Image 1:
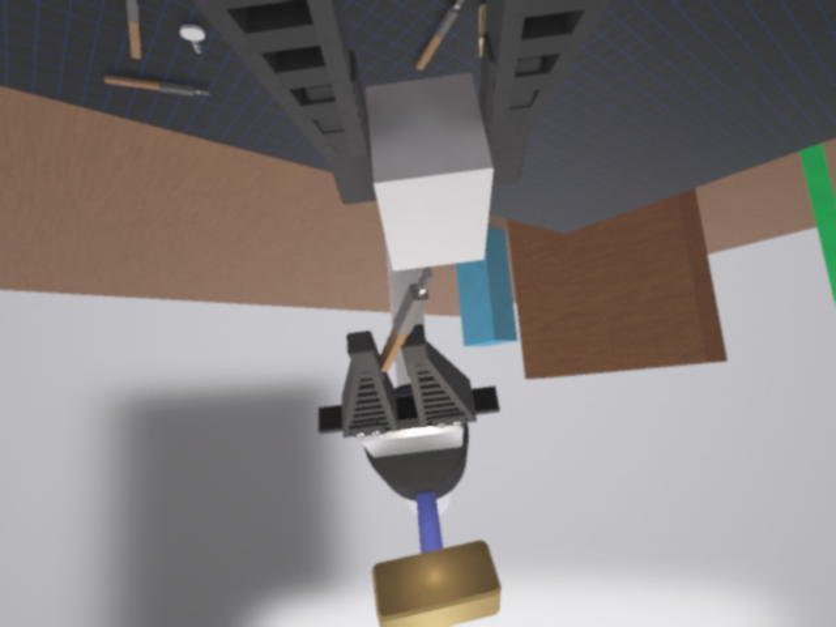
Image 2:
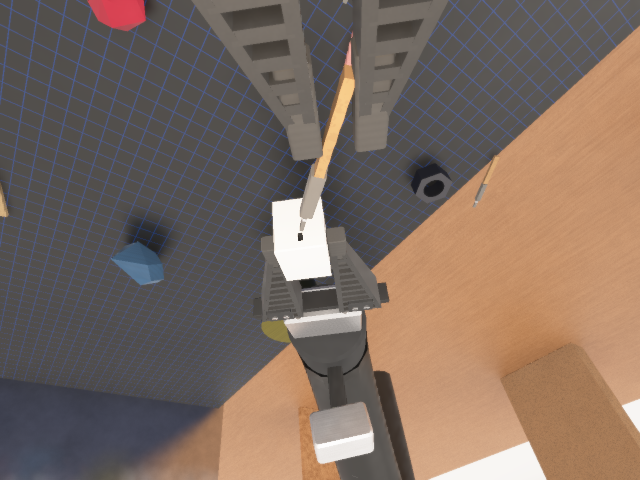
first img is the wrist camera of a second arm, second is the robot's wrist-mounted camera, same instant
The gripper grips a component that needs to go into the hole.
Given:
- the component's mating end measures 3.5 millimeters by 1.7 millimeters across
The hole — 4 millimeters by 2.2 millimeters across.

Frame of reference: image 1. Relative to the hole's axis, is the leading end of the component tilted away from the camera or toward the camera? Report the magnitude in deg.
Away, 1 deg
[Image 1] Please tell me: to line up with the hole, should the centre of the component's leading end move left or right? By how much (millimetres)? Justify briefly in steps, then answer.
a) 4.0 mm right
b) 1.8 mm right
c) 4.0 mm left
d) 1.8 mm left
Leading end at [429, 271], hole at [433, 247]
Gap along the axis ≈ 9.9 mm
Pushed straight in, it lands at [427, 252]
Its miss has a component of 6.6 px left
Scale that way ≈ 3.74 px/mm
Offset = 6.6 / 3.74 = 1.8 mm
Final answer: b
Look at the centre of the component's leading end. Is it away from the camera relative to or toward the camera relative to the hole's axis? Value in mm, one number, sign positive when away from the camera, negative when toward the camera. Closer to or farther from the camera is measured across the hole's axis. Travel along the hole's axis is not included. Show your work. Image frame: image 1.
Image 1: leading end at [429, 271], hole at [433, 247]
Image 2: leading end at [301, 227], hole at [300, 236]
Let g be the gap along the axis, d the offset away from image 1's camera, and s the offset to the right in image 1
s ≈ -1.8 mm
In image 1 it looks 6.7 mm out along the axis: 0.55 g - 0.83 d - 0.01 s = 6.7
In image 2 it looks 3.5 mm out along the axis: 0.5 g + 0.86 d + 0.11 s = 3.5
Solving: g = 9.9 mm, d = -1.5 mm
Final answer: -1.5
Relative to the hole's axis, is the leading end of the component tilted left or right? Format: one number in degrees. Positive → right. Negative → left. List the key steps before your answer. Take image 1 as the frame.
Leading end at [429, 271]
50 mm back along its center line: [395, 340]
If it were straight, that would be at [435, 338]
The difference has a component of 39.6 px left
At about 2.65 px/mm, that's 39.6 / 2.65 = 14.9 mm
Its tail end leans asin(14.9 / 50) = 17° that way, so its leading end points right
Final answer: 17
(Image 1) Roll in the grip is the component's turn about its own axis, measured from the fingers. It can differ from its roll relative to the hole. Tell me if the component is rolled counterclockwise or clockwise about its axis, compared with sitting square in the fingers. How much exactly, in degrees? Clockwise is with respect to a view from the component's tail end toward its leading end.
Hard to tell from this view: probably between 19 deg clockwise and 9 deg counterclockwise. A closer look or another angle would help.
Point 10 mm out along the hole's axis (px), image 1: [434, 266]
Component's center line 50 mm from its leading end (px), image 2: [327, 145]
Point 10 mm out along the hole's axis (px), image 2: [297, 225]
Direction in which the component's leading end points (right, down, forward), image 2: [-0.20, 0.50, 0.84]
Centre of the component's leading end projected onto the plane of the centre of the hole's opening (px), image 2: [304, 238]
